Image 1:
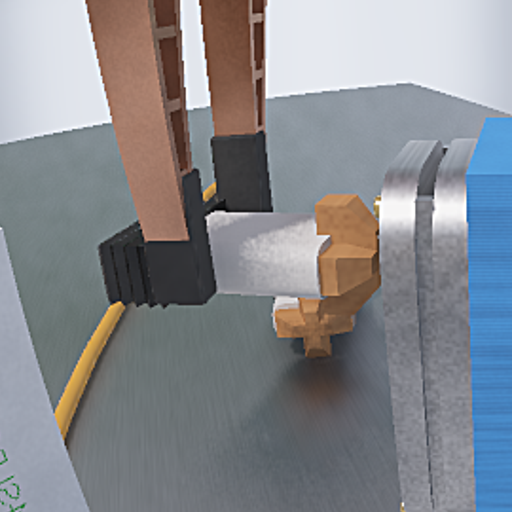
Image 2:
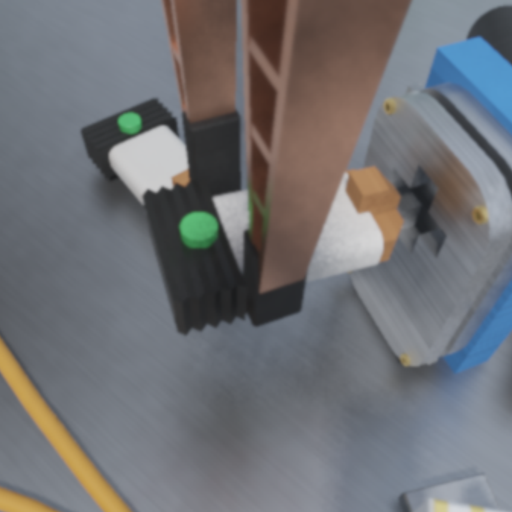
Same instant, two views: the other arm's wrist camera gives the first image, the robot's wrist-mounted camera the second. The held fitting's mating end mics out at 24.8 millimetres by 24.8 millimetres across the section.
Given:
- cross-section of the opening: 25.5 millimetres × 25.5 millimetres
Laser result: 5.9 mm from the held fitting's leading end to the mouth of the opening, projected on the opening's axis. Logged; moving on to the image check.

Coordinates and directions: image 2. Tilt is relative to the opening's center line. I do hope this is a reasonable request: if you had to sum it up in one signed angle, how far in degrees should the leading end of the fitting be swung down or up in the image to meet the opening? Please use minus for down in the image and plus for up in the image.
+4°
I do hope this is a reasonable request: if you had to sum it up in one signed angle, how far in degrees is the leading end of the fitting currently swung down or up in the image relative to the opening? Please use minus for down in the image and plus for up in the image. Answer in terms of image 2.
-4°
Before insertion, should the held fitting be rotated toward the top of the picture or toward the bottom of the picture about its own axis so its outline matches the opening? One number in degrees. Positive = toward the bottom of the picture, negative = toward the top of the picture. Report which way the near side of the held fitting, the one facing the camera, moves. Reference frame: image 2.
0
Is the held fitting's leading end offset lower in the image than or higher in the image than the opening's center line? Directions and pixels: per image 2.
higher
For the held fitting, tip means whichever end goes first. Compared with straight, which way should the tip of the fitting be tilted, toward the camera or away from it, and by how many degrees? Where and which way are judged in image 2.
Away from the camera, 2°
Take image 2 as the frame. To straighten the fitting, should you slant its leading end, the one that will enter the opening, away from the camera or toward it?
away
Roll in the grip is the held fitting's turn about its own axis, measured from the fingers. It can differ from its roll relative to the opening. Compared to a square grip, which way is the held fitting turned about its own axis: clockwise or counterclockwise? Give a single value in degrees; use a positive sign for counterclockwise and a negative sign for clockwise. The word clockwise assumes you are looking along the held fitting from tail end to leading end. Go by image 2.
0
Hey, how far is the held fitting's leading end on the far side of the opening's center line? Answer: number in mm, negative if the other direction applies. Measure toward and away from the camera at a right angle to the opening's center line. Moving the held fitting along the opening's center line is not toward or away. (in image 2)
0.6
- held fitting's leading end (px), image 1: x=379, y=256
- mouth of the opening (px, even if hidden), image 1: x=405, y=265
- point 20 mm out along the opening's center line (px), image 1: x=314, y=265
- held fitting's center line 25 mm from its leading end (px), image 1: x=272, y=252
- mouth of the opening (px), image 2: x=414, y=211
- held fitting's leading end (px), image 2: x=390, y=208
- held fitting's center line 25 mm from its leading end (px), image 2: x=300, y=229
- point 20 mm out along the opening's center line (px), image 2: x=346, y=233
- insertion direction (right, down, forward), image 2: [0.93, -0.31, 0.21]
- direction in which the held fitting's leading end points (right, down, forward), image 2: [0.95, -0.24, 0.19]
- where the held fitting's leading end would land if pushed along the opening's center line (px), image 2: x=410, y=202
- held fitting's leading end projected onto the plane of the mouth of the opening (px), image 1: x=407, y=256
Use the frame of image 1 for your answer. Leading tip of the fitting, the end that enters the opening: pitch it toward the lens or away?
Away
